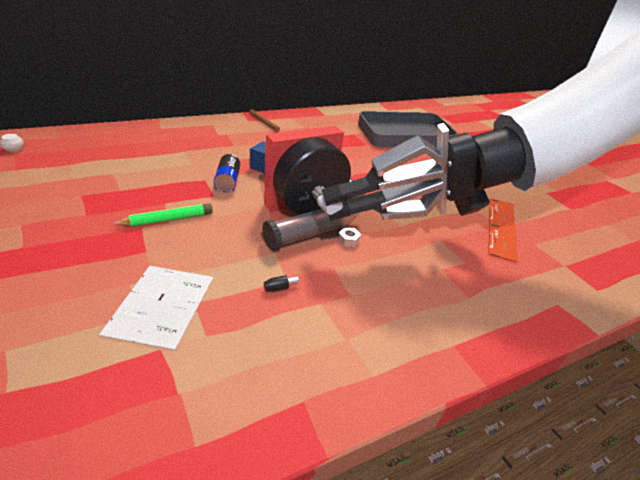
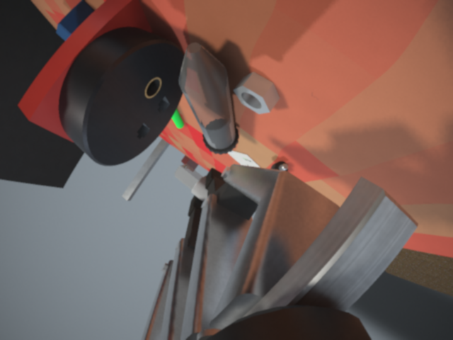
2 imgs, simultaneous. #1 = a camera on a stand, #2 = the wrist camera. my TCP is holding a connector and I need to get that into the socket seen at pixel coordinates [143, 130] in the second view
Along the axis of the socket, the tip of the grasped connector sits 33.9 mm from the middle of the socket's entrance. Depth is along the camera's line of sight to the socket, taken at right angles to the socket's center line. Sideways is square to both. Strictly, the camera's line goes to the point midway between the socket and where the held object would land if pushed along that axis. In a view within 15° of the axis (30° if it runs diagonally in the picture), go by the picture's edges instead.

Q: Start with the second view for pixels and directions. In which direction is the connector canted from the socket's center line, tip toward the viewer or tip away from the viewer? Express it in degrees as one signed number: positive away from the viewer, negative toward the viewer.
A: -2.0
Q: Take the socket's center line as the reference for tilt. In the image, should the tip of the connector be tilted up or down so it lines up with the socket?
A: down
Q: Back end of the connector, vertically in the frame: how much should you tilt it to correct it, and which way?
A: 2.9°, up
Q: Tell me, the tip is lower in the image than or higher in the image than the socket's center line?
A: lower
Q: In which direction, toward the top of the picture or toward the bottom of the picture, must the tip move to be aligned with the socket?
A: up
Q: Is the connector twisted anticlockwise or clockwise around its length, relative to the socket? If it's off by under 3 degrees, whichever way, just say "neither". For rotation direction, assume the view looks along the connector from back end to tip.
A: anticlockwise
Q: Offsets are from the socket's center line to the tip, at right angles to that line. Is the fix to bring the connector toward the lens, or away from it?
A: Toward the lens, 5.6 mm.
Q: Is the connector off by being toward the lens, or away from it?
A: Away from the lens, 5.6 mm.
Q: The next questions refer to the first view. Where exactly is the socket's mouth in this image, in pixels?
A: (305, 179)
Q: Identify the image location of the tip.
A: (317, 191)
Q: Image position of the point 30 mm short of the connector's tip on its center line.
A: (332, 205)
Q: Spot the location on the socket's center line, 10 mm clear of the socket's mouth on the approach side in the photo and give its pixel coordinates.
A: (310, 183)
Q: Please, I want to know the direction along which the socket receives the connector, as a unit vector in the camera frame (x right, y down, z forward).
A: [-0.50, -0.56, 0.66]
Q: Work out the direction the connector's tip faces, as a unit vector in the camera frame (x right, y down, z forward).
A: [-0.47, -0.53, 0.71]
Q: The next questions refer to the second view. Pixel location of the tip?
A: (180, 168)
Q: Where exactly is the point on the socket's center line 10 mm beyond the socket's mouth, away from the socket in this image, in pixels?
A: (154, 138)
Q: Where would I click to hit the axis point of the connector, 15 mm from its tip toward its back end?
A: (198, 183)
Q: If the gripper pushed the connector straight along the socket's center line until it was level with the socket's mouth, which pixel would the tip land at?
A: (141, 140)
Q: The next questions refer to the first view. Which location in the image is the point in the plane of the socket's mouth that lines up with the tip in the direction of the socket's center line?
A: (301, 175)
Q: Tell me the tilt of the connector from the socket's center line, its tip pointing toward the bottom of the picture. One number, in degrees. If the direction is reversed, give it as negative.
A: 0.4
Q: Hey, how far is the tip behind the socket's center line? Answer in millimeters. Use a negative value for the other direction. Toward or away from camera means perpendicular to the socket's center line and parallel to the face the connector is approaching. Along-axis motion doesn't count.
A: -8.0
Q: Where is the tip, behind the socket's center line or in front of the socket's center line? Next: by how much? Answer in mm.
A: in front, 8.0 mm
